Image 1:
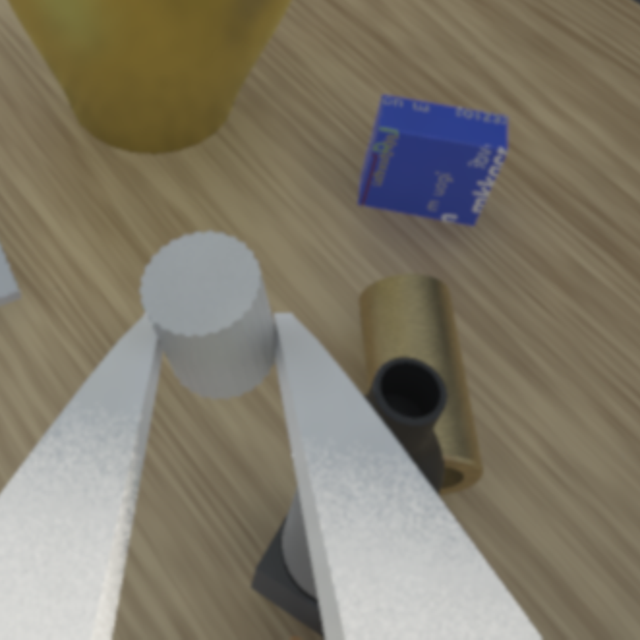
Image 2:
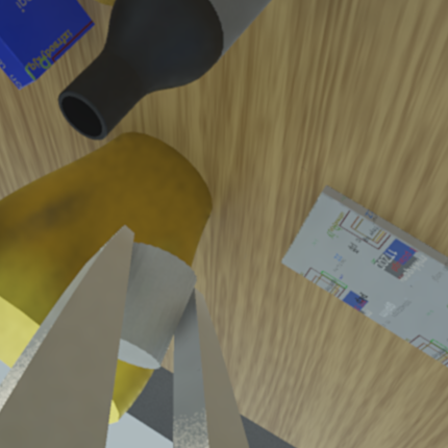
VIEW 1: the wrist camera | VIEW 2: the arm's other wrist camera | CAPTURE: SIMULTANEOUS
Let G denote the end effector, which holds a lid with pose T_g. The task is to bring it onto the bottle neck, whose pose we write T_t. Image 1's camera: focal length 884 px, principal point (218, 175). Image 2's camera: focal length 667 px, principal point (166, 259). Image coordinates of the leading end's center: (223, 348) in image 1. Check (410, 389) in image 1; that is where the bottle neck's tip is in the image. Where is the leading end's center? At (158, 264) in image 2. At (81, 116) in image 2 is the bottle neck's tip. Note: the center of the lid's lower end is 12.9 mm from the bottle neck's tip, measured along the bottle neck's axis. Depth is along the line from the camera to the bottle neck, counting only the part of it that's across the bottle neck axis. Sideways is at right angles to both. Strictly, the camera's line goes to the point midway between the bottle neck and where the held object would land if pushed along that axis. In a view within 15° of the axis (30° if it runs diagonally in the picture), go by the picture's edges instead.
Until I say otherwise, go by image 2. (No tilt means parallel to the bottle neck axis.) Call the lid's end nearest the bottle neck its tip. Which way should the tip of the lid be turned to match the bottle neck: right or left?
Right
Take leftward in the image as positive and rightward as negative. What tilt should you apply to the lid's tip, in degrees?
-13°
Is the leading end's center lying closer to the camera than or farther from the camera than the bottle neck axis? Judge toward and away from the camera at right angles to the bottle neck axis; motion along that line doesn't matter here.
Farther
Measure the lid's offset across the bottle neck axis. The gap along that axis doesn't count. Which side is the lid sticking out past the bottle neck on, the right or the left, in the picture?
right
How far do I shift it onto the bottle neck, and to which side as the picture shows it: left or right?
36 mm to the left
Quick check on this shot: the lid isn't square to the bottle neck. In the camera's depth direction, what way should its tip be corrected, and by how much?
Away from the camera, 2°
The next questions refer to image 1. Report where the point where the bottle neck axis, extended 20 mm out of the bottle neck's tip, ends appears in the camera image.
(434, 337)
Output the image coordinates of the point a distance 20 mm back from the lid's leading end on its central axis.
(202, 289)
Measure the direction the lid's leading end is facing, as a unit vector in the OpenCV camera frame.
[0.18, 0.62, 0.76]
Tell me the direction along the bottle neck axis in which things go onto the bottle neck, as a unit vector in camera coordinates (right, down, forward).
[-0.05, 0.64, 0.77]
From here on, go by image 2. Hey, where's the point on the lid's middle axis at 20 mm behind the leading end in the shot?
(124, 339)
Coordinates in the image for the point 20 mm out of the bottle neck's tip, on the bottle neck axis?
(26, 174)
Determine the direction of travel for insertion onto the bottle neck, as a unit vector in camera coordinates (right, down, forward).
[0.55, -0.72, 0.42]
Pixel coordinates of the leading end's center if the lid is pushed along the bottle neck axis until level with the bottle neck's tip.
(187, 226)
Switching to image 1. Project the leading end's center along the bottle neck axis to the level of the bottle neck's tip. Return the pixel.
(220, 381)
